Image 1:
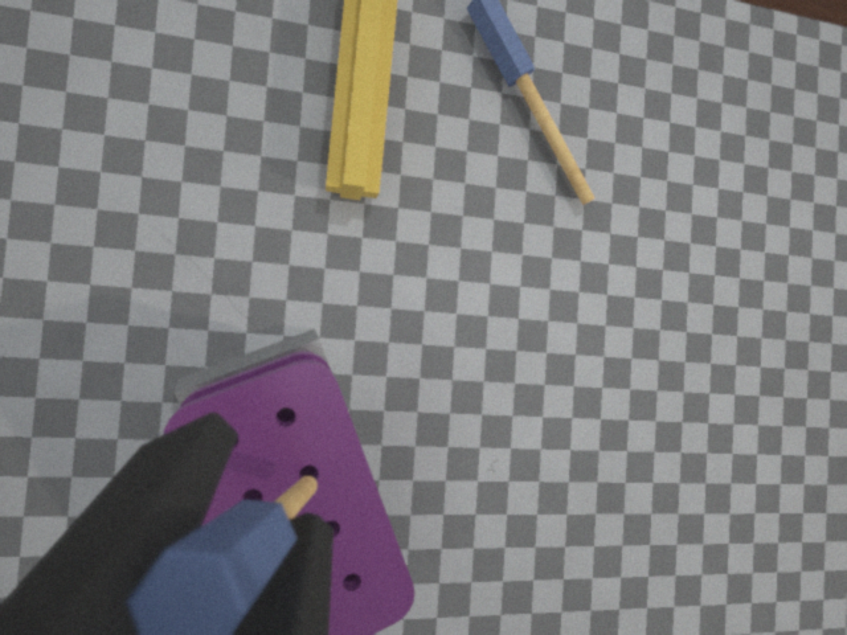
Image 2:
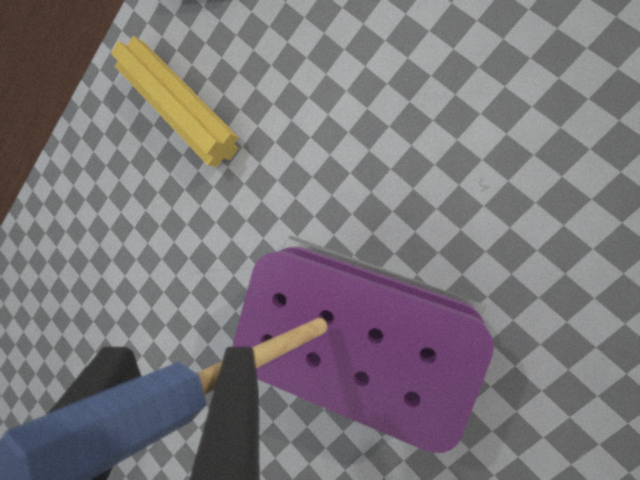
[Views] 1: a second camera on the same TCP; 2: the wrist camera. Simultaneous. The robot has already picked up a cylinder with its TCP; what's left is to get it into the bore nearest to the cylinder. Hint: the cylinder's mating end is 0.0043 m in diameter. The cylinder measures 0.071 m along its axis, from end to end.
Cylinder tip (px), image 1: x=307, y=486
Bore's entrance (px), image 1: x=308, y=474
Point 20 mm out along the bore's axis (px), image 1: x=313, y=512
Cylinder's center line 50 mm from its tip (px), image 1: x=248, y=545
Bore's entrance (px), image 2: x=326, y=317
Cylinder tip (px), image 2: x=320, y=325
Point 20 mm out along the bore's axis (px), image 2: x=306, y=340
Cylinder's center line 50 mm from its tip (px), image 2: x=161, y=402
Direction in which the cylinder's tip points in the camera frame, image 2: [0.53, -0.08, 0.84]
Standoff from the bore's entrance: 6.2 mm
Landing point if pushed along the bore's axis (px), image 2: x=325, y=319
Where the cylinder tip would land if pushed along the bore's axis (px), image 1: x=306, y=475
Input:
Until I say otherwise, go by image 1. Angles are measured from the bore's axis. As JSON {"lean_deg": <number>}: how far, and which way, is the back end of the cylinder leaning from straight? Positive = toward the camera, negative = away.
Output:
{"lean_deg": 15}
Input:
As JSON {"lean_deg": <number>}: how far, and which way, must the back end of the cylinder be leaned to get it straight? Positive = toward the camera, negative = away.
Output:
{"lean_deg": -15}
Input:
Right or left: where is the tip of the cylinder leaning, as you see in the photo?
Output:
right
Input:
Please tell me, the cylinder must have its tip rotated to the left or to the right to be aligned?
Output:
To the left.
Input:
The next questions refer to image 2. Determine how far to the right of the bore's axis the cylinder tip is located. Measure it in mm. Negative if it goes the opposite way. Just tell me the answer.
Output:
-0.2
